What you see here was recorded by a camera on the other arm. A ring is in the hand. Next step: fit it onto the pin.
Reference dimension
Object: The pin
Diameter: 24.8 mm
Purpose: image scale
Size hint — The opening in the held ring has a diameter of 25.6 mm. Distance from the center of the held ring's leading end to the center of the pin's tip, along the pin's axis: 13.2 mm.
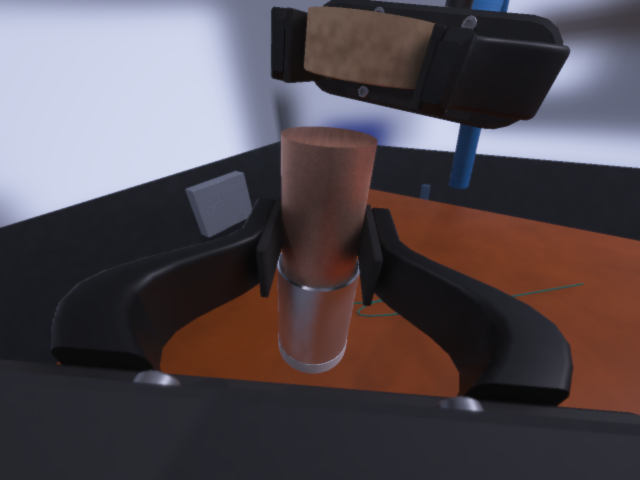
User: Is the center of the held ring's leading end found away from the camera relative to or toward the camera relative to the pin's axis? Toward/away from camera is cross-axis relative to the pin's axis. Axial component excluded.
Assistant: away
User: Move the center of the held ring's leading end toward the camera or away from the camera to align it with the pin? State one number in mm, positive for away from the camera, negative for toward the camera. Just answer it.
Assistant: -16.5
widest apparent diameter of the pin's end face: 97 px
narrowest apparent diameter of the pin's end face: 20 px
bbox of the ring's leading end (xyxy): [303, 67, 425, 89]
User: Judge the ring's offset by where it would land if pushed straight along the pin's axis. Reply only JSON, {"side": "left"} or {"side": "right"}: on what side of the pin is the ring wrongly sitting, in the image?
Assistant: {"side": "right"}
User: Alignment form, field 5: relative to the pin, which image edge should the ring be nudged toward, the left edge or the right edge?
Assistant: Left edge
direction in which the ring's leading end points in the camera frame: [-0.12, 0.79, 0.60]
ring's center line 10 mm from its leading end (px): x=372, y=32
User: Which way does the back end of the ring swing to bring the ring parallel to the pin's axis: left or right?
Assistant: left
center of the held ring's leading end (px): x=364, y=77
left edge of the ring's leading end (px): x=304, y=68
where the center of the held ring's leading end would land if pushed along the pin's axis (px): x=357, y=127
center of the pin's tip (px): x=329, y=135
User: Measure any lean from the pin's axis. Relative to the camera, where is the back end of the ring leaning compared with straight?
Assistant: Toward the camera
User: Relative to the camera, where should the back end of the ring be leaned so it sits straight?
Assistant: Away from the camera
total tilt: 5°
